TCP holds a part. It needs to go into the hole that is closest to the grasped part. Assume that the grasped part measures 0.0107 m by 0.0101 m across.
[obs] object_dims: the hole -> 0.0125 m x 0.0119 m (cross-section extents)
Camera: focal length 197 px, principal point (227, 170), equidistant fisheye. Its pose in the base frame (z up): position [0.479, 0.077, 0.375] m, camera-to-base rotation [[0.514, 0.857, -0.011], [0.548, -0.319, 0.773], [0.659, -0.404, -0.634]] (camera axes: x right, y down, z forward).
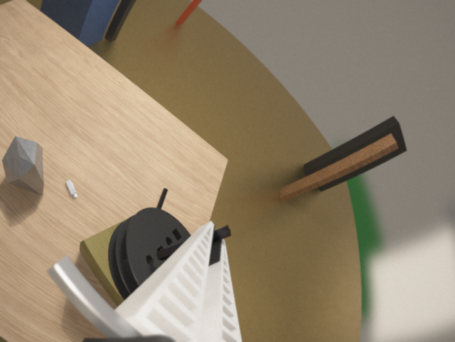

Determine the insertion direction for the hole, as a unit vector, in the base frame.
[0.00, -0.50, -0.86]
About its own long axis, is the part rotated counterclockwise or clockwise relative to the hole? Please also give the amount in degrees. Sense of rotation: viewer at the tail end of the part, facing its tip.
Hard to tell from this view: somewhere between 3.0° counterclockwise and 40.0° counterclockwise. I'd look again from closer, or from another side.
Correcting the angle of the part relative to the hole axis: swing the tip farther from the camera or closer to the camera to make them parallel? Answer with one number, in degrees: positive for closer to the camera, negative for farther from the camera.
-1.1
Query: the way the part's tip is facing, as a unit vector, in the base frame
[-0.08, -0.50, -0.86]
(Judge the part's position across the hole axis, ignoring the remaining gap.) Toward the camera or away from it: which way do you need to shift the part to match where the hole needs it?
Away
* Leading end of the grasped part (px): (159, 255)
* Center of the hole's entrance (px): (150, 260)
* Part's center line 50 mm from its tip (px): (201, 240)
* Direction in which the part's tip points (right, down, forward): [-0.88, 0.44, 0.16]
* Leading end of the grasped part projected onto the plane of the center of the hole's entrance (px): (148, 260)
